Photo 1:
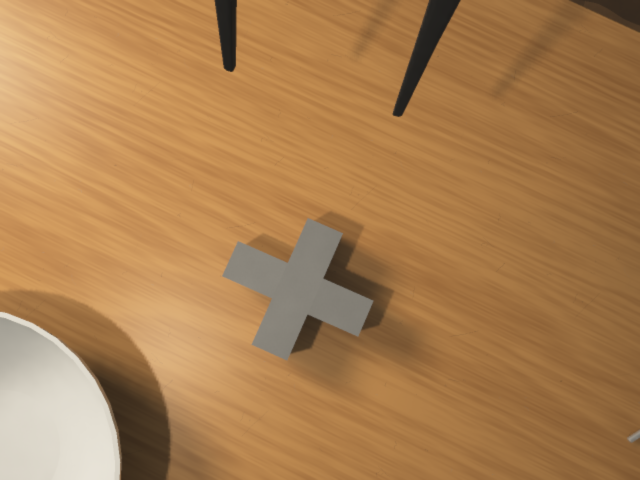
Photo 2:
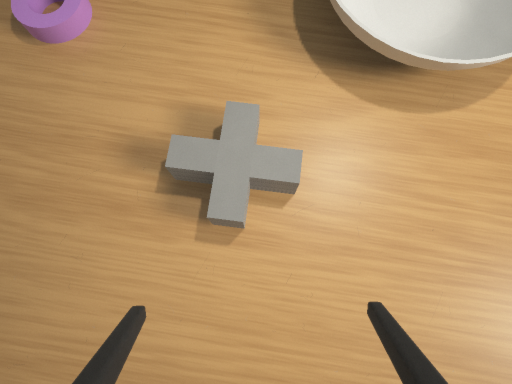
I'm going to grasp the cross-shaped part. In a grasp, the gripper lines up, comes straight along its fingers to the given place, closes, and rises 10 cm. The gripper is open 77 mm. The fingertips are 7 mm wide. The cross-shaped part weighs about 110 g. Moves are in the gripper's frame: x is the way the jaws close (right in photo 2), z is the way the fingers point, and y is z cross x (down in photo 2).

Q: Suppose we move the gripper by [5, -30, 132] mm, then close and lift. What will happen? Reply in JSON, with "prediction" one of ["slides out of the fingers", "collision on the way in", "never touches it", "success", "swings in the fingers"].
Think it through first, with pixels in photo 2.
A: Open fingertips: [207, 159] and [315, 158]
Their height above the table: 31 mm
Way in: a finger hits the cross-shaped part at [203, 163].
Answer: {"prediction": "collision on the way in"}

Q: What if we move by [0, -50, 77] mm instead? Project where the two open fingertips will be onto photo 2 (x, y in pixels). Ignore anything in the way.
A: [181, 140] and [326, 138]

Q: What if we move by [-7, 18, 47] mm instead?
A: [166, 285] and [319, 282]

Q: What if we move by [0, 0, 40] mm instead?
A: [172, 259] and [338, 256]
